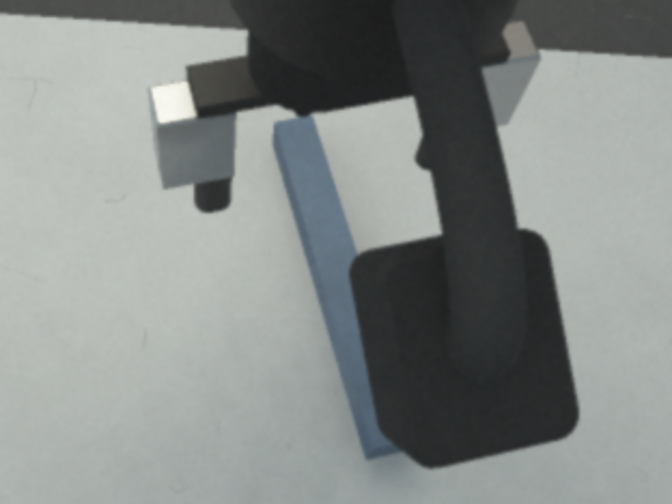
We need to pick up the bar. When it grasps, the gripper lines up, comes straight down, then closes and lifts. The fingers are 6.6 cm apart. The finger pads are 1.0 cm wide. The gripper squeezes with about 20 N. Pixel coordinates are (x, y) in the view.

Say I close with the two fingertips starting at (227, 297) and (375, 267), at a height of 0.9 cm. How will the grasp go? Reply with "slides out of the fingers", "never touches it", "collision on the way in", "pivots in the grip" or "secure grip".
secure grip
